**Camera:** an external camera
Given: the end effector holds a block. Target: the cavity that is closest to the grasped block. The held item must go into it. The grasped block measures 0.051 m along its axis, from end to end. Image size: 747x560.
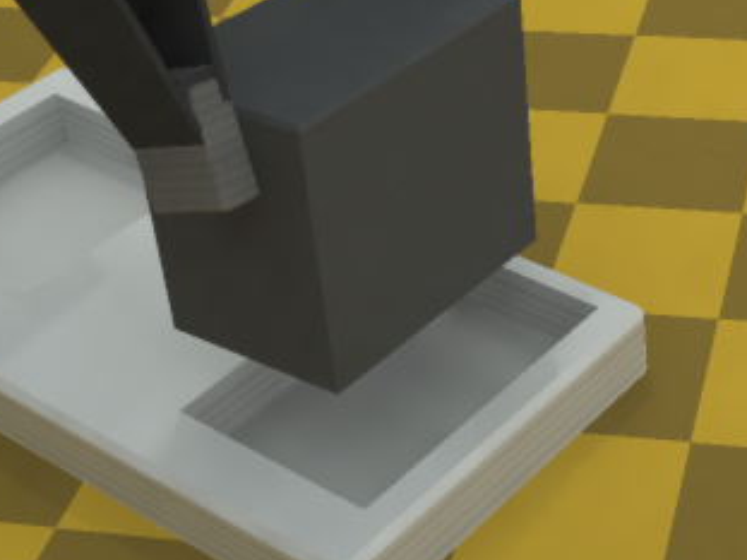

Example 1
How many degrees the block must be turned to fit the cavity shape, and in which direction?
4° clockwise
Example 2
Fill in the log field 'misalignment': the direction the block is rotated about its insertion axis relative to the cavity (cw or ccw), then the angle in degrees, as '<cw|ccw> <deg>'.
ccw 4
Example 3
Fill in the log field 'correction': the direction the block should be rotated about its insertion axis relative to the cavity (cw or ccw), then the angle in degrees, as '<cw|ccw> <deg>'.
cw 4
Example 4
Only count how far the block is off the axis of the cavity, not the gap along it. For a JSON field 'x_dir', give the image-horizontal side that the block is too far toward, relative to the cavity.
left
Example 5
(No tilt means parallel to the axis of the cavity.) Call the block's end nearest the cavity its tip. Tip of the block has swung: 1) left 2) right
1
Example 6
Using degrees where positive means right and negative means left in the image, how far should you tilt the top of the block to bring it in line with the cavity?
-2°
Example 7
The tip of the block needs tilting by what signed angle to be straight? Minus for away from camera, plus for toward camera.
-4°
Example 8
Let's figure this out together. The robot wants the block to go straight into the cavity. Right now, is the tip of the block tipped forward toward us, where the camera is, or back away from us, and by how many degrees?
Forward toward us, 4 degrees.
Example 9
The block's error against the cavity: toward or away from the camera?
Away
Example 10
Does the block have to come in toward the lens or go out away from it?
in
